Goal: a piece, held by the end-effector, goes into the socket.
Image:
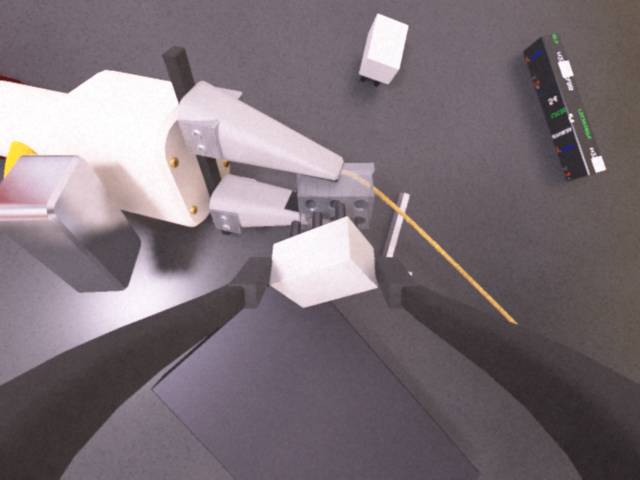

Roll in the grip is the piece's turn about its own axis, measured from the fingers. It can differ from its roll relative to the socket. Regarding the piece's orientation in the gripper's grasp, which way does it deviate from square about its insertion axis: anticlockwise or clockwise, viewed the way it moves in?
Anticlockwise
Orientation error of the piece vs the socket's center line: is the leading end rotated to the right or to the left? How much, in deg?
0 deg
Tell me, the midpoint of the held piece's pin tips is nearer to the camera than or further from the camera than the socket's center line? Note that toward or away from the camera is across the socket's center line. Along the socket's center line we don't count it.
nearer
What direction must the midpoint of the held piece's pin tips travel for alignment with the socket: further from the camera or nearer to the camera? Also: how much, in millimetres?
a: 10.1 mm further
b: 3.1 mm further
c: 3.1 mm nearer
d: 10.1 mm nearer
b
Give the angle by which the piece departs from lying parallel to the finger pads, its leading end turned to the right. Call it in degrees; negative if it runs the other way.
0
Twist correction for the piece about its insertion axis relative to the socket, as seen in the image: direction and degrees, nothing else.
clockwise 31°
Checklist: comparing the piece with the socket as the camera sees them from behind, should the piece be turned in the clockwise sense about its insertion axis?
Yes
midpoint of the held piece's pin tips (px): (323, 222)
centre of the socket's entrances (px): (335, 213)
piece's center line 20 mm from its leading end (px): (323, 256)
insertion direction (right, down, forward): [0.00, -0.79, 0.62]
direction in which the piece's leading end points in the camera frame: [0.00, -0.79, 0.62]
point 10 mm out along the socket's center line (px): (335, 229)
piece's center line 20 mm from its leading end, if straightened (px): (323, 256)
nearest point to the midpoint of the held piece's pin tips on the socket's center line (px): (335, 226)
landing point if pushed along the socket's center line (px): (323, 209)
